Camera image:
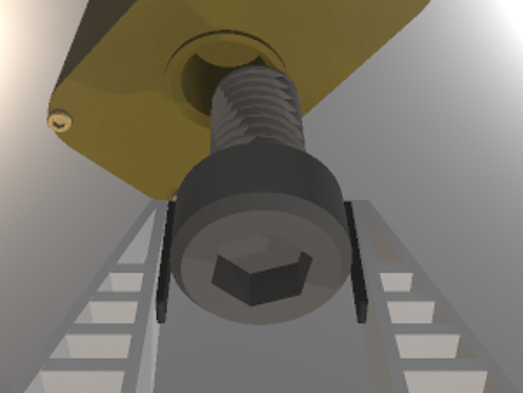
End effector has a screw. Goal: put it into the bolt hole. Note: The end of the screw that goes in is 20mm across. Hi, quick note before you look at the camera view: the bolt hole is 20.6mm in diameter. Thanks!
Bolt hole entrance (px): (225, 87)
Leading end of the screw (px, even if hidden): (256, 99)
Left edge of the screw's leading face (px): (215, 99)
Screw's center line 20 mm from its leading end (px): (257, 157)
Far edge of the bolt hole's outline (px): (225, 124)
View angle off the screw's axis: 35.7°
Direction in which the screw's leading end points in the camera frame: [-0.01, -0.48, 0.88]
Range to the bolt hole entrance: 17.0 cm
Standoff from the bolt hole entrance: 1.2 mm
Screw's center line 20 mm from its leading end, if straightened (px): (256, 157)
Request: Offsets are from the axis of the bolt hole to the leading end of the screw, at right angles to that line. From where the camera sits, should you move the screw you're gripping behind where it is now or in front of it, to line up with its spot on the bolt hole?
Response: In front
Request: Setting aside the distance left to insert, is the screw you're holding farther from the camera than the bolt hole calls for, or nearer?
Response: Farther
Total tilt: 0.5°
